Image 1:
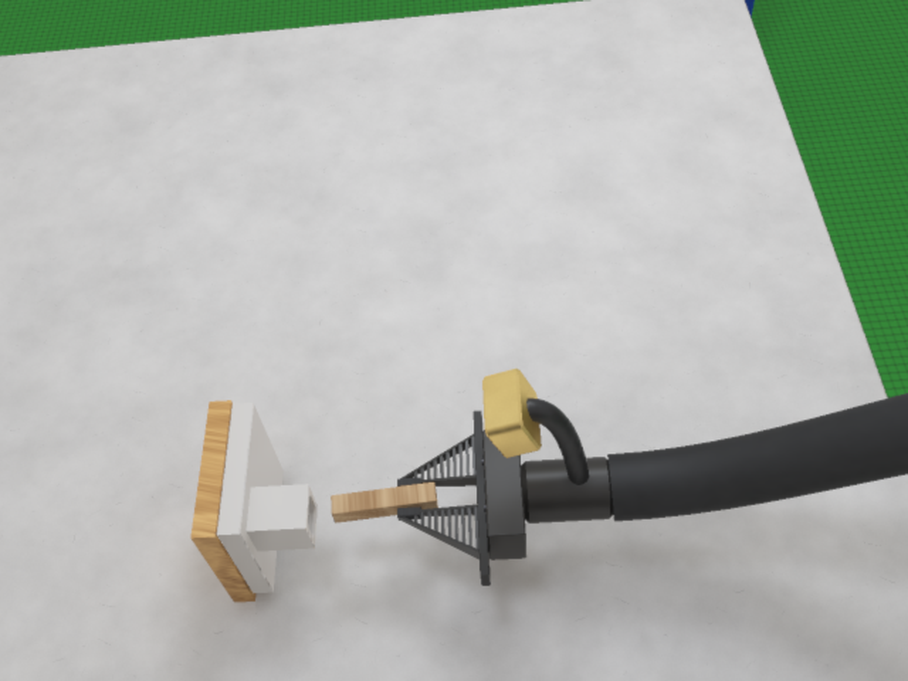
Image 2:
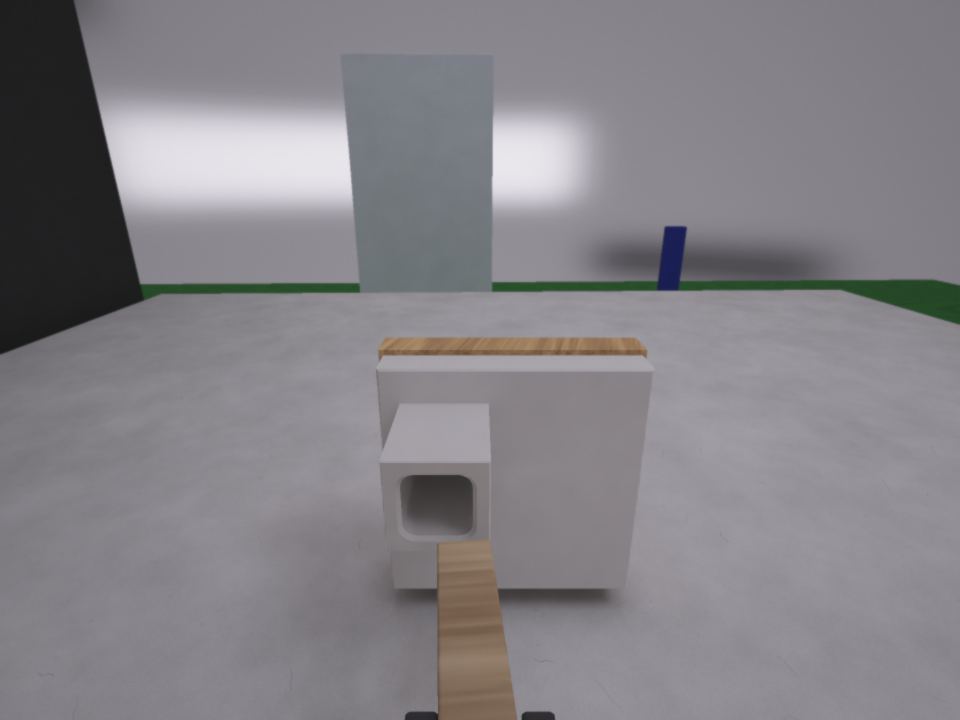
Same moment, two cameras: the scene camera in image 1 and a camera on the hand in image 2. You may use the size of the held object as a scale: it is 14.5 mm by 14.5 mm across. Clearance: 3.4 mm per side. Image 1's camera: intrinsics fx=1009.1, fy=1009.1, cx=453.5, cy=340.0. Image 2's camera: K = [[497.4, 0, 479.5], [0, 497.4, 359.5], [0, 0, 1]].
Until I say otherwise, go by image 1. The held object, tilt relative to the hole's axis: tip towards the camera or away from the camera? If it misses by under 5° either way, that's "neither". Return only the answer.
neither
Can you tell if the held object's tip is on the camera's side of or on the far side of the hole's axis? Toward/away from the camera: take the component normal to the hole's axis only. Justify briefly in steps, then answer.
Image 1: tip at x=332, y=509, hole at x=312, y=516
Image 2: tip at x=463, y=560, hole at x=436, y=508
Let g be the gap along the axis, d the offset away from image 1's camera, and s the offset downward in image 1
s ≈ -3.8 mm
In image 1 it looks 14.0 mm out along the axis: 0.98 g + 0.19 d = 14.0
In image 2 it looks 9.3 mm across the axis (right is positive): 0.56 d - 0.83 s = 9.3
Solving: g = 12.2 mm, d = 11.0 mm
Final answer: far side
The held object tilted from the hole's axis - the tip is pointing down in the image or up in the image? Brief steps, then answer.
Tip at x=332, y=509
50 mm back along its center line: x=406, y=499
If it were straight, that would be at x=406, y=505
The difference has a component of 5.5 px up in the image
At about 1.5 px/mm, that's 5.5 / 1.5 = 3.7 mm
Its back end leans asin(3.7 / 50) = 4° that way, so its tip points down in the image
Final answer: down
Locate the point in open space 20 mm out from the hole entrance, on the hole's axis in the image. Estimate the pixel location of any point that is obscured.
x=341, y=514
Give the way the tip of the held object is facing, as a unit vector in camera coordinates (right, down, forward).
[-0.99, 0.13, -0.01]
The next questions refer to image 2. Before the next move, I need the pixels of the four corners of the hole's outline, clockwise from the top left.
x=398, y=477, x=472, y=477, x=473, y=538, x=402, y=538
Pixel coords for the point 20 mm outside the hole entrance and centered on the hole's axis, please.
x=430, y=557
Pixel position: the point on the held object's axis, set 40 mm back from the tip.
x=474, y=703
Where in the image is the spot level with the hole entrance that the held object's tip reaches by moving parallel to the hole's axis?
x=465, y=531
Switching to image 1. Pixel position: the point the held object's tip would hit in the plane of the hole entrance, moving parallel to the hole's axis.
x=314, y=510
